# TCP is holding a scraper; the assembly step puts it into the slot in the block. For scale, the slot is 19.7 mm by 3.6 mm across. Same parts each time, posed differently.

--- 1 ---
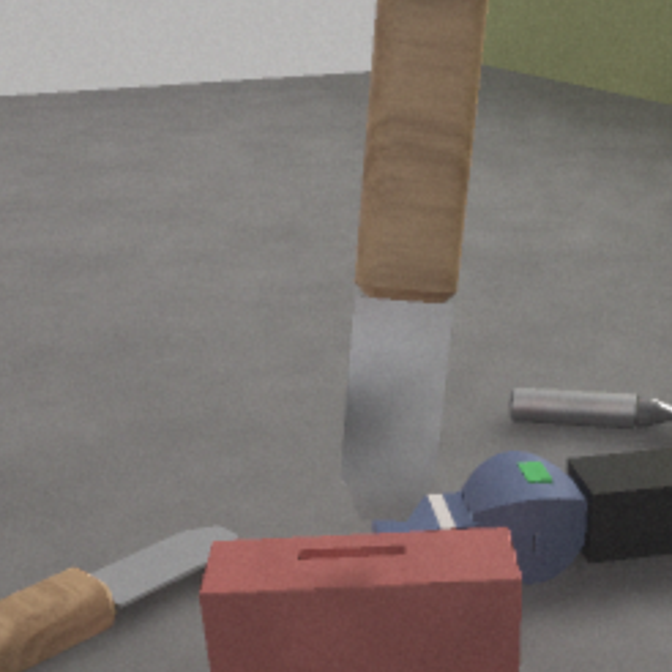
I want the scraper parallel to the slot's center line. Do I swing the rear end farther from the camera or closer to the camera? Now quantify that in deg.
Closer, 12.6°
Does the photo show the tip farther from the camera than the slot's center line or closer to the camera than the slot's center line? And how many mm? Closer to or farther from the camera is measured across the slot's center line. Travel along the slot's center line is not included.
Closer, 0.4 mm

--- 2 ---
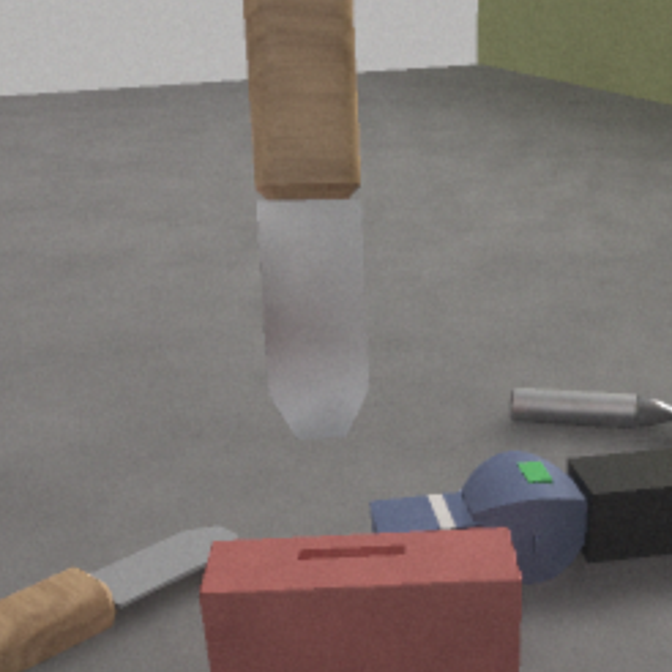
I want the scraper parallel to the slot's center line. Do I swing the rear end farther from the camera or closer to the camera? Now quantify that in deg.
Closer, 15.9°

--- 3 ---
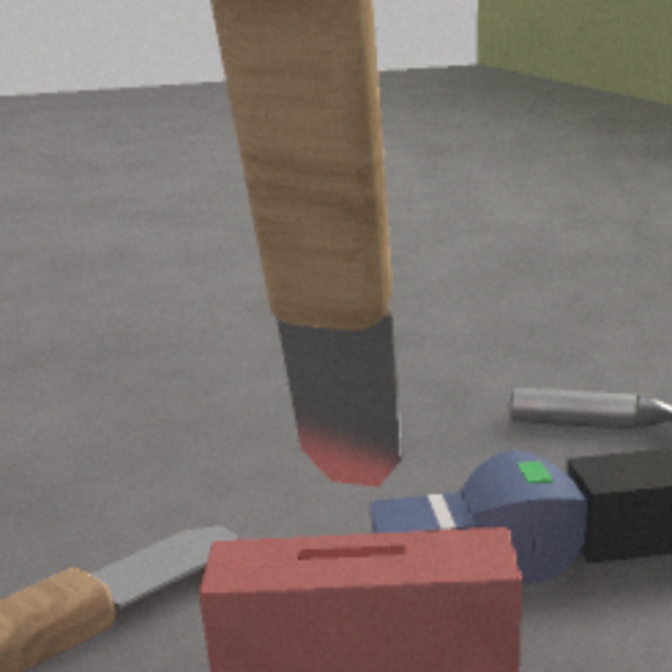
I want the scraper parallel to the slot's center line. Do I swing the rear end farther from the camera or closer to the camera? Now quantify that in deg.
Farther, 23.4°
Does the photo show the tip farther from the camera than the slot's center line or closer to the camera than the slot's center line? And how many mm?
Closer, 3.3 mm

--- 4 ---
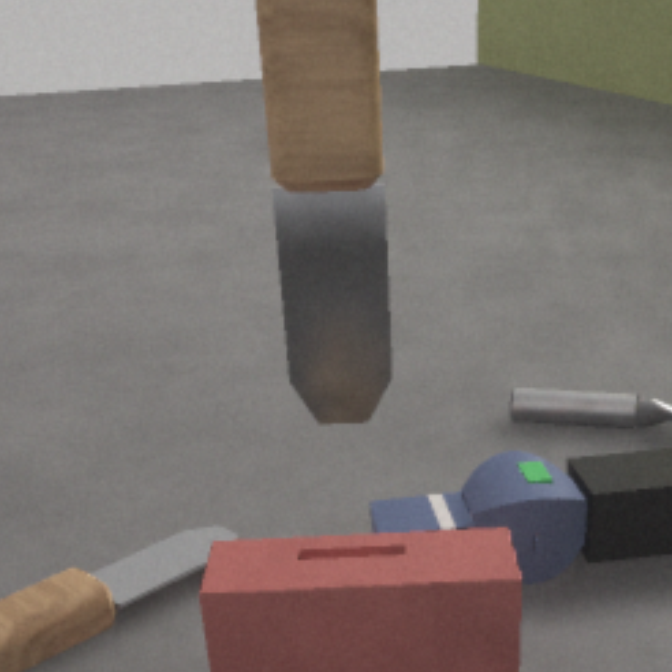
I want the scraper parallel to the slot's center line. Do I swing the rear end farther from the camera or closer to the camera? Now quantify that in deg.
0.0°
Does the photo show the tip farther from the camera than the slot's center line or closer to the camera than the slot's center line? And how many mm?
0.0 mm

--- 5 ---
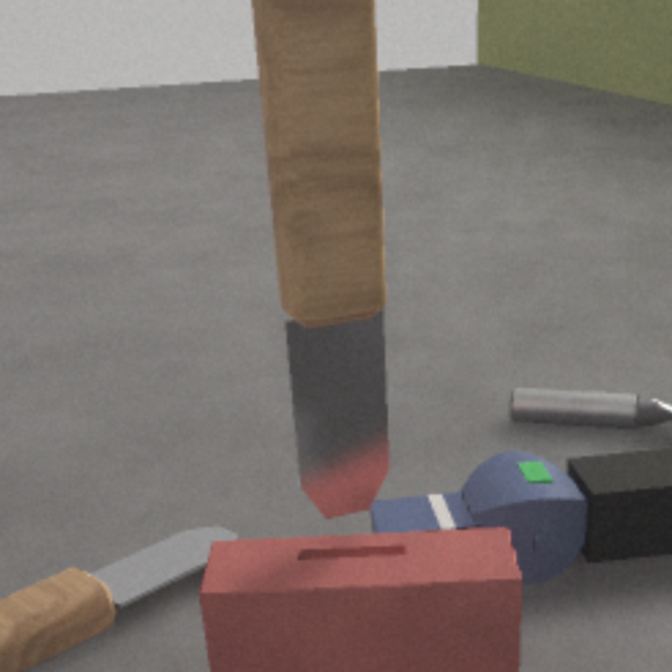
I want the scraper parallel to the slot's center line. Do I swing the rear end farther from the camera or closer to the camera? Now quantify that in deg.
Farther, 3.1°
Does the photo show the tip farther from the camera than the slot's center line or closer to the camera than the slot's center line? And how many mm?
Farther, 7.4 mm

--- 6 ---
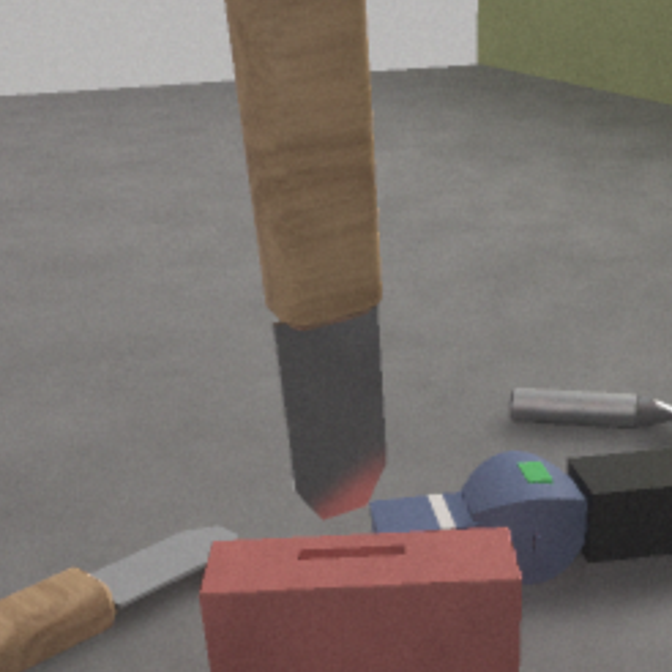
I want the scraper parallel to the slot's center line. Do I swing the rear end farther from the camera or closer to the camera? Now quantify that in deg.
Farther, 10.1°
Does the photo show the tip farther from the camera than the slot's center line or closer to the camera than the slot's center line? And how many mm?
Closer, 2.6 mm

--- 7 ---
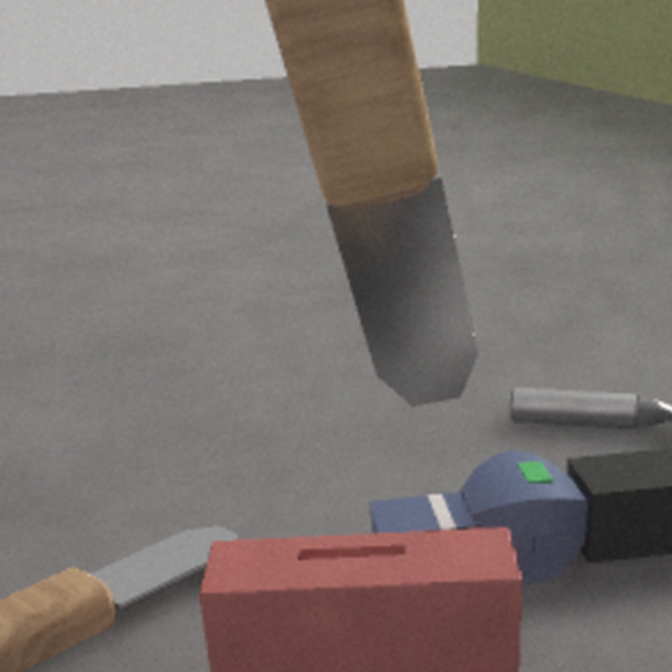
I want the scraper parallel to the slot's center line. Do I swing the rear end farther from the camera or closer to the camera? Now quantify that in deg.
Farther, 14.7°
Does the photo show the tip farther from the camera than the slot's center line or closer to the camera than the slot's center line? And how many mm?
Farther, 0.6 mm

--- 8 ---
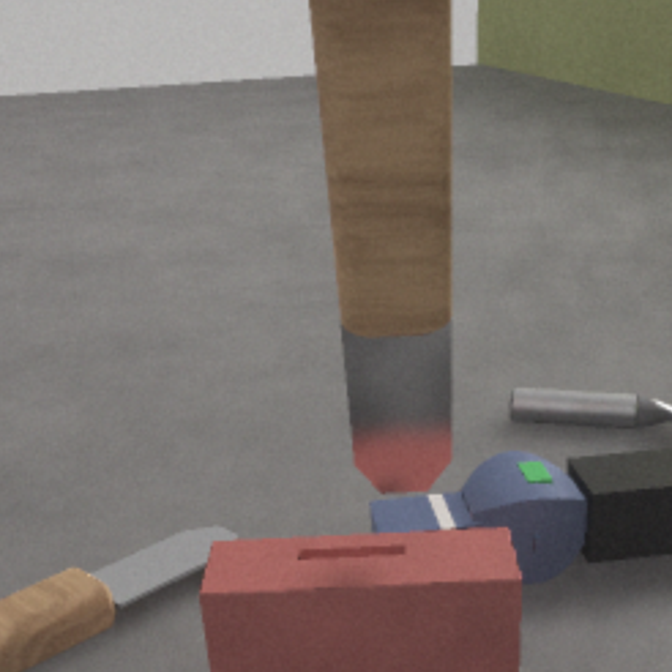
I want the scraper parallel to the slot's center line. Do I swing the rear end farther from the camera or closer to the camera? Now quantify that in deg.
Farther, 20.3°
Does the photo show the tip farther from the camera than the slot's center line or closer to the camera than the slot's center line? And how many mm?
Farther, 4.2 mm
